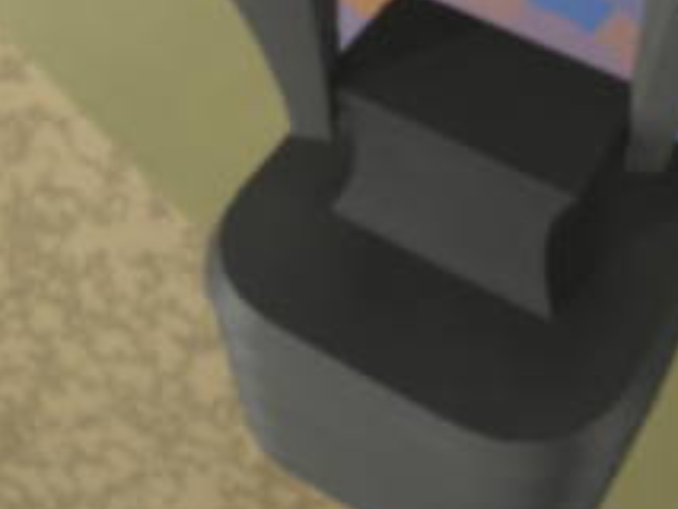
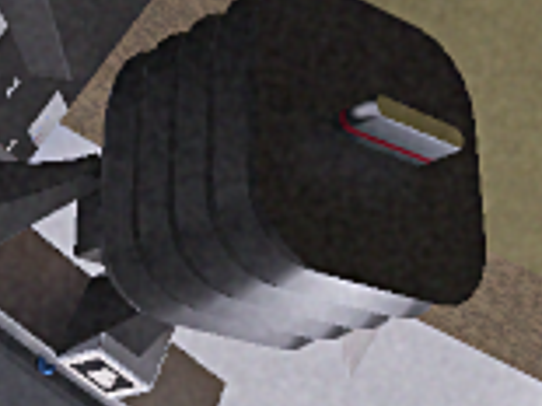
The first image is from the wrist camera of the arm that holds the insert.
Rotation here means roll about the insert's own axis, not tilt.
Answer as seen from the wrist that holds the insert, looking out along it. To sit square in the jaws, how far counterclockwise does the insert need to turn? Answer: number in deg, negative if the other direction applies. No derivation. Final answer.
+24

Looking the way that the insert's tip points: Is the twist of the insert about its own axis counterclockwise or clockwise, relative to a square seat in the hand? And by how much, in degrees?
24° clockwise

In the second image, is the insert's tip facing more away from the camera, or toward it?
toward

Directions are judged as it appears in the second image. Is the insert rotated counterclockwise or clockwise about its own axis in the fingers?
counterclockwise

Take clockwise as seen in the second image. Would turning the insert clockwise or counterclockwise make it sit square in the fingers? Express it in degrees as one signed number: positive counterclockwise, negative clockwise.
-24
